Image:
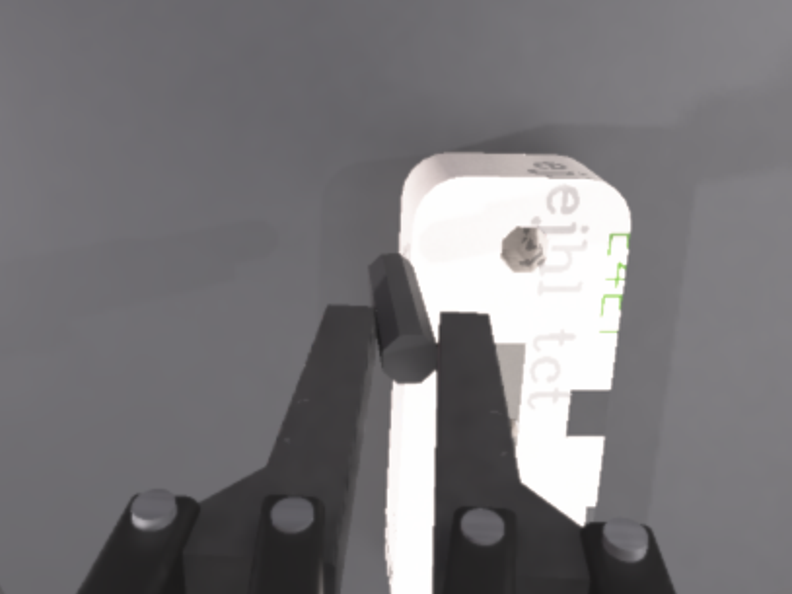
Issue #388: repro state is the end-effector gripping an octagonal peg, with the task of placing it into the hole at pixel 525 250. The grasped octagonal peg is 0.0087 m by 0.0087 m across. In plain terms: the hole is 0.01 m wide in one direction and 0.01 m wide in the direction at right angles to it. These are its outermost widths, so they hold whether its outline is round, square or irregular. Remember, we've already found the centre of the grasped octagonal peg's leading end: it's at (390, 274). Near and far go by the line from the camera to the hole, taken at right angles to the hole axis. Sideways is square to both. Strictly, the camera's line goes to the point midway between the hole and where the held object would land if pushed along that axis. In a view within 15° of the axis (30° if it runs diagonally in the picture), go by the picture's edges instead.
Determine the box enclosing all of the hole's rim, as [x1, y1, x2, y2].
[500, 227, 549, 273]

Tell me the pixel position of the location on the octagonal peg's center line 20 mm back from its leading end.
(402, 326)

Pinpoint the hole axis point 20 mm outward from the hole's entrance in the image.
(552, 288)

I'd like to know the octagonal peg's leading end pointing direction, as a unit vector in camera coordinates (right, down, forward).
[-0.12, -0.32, 0.94]

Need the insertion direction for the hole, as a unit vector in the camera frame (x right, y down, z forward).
[-0.11, -0.26, 0.96]

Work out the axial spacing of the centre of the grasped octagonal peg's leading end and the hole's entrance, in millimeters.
9.7

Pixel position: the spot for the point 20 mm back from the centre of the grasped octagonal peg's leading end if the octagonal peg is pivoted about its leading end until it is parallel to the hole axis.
(401, 319)

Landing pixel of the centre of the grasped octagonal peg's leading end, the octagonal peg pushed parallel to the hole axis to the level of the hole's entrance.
(386, 256)

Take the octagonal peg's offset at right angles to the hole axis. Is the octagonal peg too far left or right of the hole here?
left

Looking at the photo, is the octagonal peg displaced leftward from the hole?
Yes

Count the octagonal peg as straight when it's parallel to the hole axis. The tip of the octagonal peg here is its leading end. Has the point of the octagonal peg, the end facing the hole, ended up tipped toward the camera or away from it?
Toward the camera

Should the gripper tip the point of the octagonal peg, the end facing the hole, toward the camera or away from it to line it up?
Away from it
